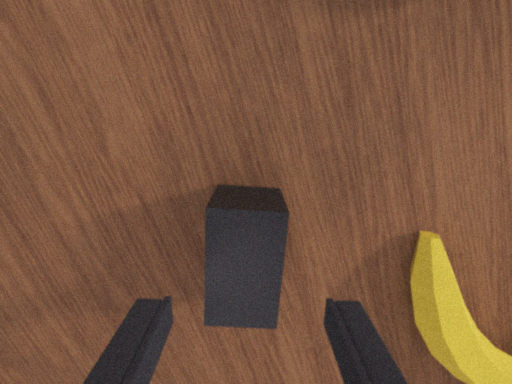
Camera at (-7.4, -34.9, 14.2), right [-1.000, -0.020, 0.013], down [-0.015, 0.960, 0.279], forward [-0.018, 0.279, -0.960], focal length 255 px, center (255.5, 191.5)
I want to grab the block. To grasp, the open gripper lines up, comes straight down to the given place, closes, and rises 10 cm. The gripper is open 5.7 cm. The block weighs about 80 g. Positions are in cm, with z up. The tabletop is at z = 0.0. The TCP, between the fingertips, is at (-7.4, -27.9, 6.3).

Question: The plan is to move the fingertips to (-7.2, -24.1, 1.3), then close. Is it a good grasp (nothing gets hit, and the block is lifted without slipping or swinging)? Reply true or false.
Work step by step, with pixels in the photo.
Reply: Open fingertips: (199, 302) and (293, 303)
Their height above the table: 1.3 cm
Way in: clear.
Between the pads: nothing. They close 0.1 cm to the side of it.
Answer: false

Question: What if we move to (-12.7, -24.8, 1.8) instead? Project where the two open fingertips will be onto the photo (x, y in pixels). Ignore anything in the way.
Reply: (292, 299) and (389, 300)
